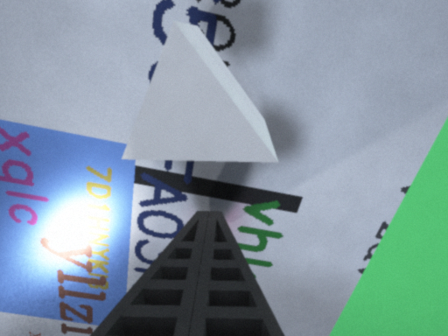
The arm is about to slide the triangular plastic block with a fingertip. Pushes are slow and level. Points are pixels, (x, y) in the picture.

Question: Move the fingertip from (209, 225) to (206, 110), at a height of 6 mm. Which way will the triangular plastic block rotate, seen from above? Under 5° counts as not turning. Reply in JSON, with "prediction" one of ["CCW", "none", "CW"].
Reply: {"prediction": "none"}
